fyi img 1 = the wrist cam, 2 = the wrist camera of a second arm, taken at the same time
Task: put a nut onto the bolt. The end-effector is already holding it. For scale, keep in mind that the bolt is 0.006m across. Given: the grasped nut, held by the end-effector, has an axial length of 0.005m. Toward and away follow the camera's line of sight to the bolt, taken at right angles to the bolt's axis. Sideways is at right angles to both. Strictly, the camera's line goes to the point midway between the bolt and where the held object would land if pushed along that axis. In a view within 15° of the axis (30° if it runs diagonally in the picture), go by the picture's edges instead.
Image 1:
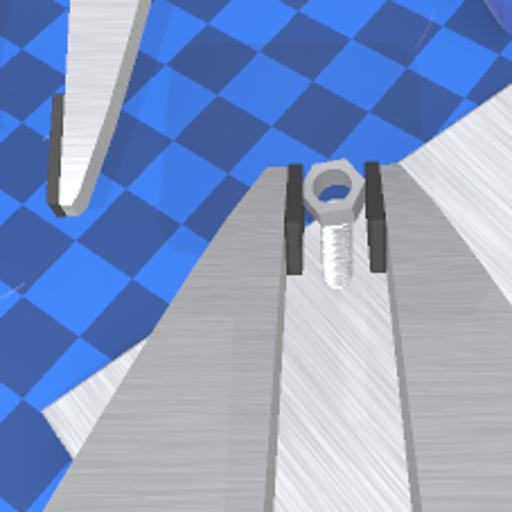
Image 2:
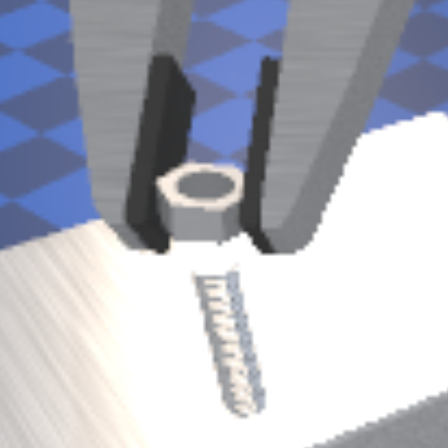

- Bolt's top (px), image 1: (336, 212)
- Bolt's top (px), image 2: (214, 262)
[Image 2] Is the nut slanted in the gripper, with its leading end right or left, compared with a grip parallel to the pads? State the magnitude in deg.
8.0° left
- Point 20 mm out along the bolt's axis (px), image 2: (179, 116)
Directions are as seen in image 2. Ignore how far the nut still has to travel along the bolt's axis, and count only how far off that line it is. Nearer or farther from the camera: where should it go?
nearer
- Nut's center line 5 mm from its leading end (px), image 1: (332, 186)
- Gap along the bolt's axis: 5.2 mm
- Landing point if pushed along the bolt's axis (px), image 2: (215, 258)
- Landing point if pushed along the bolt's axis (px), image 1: (337, 217)
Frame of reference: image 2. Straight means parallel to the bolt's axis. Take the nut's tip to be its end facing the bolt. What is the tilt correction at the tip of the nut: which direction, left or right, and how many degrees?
Right, 8.3°
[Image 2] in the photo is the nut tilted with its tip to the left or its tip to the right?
left
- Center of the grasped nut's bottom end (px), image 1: (336, 201)
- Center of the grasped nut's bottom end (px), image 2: (207, 222)
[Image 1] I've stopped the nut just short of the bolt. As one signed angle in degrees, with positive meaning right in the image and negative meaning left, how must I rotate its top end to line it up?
8.0°
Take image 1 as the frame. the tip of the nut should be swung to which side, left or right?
left
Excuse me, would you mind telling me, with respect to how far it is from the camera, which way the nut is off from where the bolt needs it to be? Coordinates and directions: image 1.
Too near the camera
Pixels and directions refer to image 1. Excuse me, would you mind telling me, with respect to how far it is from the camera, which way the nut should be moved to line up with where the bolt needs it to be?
Farther from the camera
